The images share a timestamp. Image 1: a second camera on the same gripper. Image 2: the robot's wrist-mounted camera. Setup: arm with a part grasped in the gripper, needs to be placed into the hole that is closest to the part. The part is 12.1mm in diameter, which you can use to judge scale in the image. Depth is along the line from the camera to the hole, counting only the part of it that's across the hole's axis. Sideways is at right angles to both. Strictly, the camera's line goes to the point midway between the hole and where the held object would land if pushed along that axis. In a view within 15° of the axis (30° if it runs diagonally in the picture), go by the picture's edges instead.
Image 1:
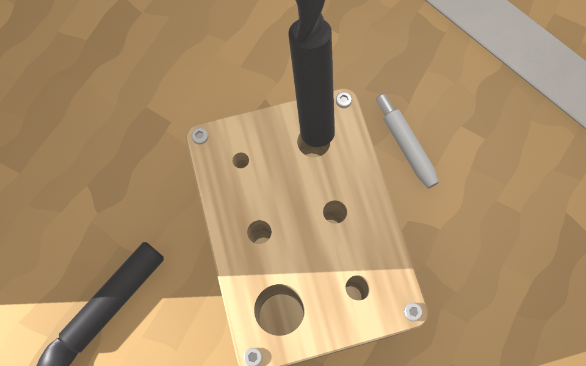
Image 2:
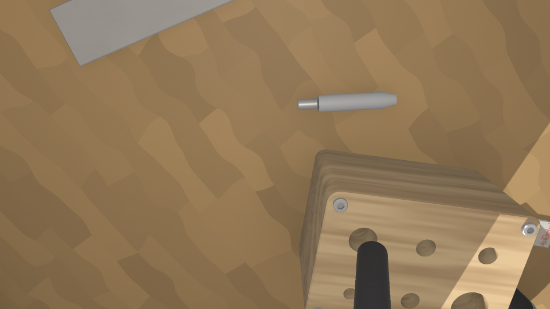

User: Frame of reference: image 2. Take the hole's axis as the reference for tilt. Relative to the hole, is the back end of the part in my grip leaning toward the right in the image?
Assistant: No

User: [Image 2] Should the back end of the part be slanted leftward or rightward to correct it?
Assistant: It should be slanted rightward.

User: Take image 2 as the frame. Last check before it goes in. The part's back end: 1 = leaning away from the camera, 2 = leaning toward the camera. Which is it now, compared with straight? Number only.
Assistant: 2

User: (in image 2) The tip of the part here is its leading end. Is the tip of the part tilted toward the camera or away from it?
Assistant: away

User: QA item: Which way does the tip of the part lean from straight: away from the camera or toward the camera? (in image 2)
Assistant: The tip leans 5° away from the camera.

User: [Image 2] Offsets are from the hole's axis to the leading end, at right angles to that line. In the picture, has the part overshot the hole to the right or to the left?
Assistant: It has overshot to the right.

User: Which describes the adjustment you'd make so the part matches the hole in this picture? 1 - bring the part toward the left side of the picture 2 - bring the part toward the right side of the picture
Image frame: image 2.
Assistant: 1

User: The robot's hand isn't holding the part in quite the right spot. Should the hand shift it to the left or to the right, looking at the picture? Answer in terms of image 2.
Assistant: It should shift it to the left.
